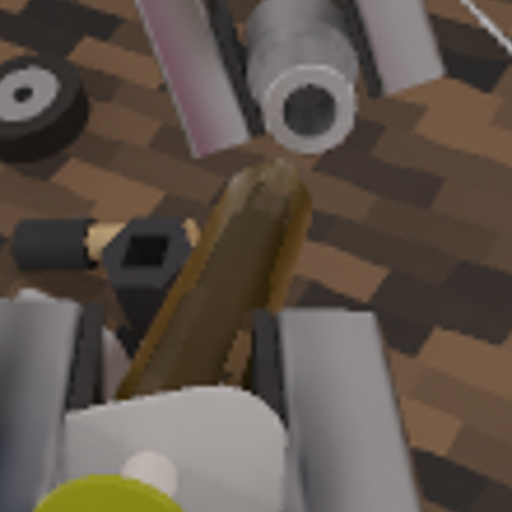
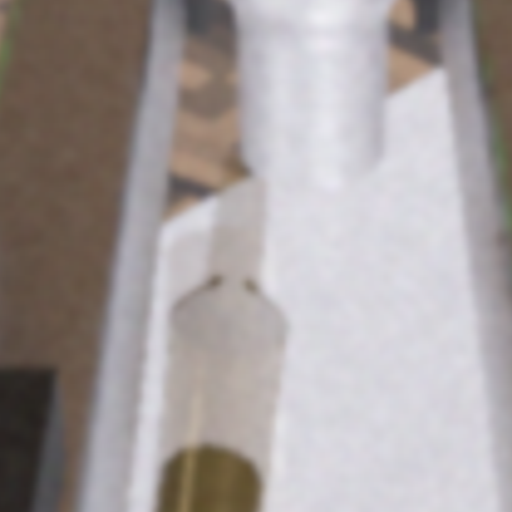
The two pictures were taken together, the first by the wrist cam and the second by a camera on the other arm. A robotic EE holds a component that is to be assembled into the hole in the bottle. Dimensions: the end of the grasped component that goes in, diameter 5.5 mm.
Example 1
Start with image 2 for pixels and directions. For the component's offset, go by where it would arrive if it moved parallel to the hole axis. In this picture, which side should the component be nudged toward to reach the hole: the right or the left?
It should be nudged toward the right.

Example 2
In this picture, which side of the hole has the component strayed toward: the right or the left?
It has strayed toward the left.

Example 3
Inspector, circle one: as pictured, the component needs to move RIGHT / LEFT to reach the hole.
Right

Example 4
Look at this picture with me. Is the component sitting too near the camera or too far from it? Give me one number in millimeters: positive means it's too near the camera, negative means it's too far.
-5.4 mm

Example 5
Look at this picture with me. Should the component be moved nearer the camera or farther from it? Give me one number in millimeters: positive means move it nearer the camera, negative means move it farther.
+5.4 mm

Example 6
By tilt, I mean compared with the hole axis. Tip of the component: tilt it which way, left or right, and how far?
7° to the left

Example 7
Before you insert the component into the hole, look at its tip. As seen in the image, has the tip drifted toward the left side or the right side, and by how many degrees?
The right side, 7 degrees

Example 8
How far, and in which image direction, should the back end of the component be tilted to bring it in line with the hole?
7° to the right

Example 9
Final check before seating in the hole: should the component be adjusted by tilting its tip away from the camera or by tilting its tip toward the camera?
It should be adjusted by tilting its tip 7° toward the camera.
